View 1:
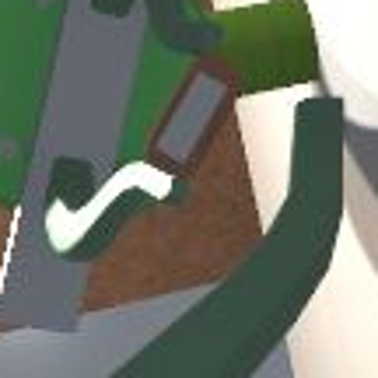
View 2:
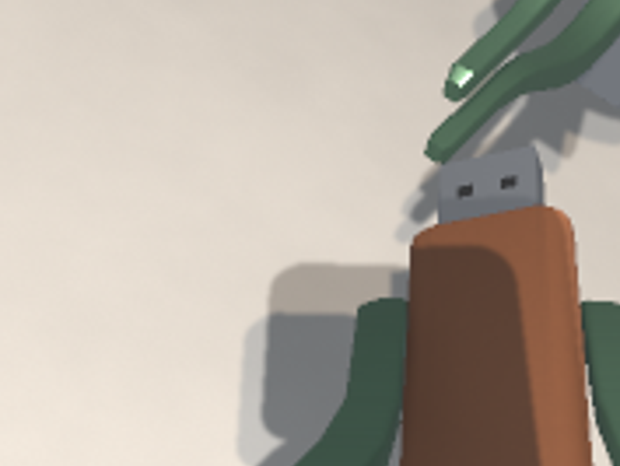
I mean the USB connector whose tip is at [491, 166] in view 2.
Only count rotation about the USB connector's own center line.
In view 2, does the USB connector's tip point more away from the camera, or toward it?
Away
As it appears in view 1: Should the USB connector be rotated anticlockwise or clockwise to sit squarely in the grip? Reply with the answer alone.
Anticlockwise
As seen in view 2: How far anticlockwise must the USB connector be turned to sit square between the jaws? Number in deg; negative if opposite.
-17
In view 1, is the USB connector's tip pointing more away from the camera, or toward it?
Toward
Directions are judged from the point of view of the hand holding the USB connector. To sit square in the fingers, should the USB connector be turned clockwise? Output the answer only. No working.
Yes
